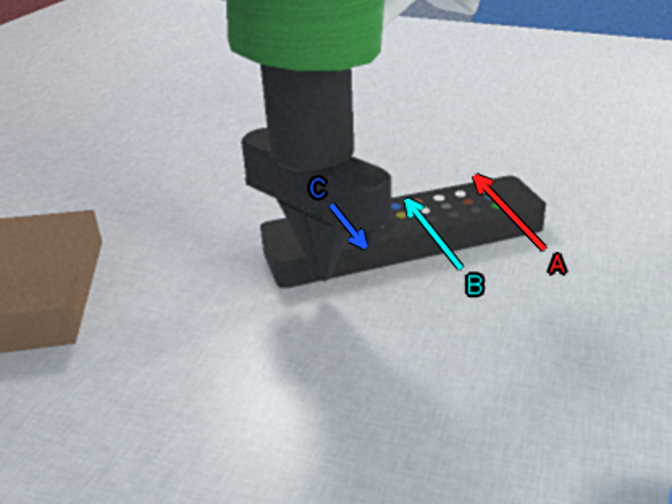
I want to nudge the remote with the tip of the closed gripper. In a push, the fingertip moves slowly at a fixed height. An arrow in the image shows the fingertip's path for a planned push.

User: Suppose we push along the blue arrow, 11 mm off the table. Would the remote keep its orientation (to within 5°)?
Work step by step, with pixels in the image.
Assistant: The push goes from (332, 206) to (364, 245).
In the image, it goes mostly down.
The center of mass is at (407, 226).
The push's line passes left of the center of mass.
Pushing down, left of the center of mass, turns it counterclockwise.
Answer: No
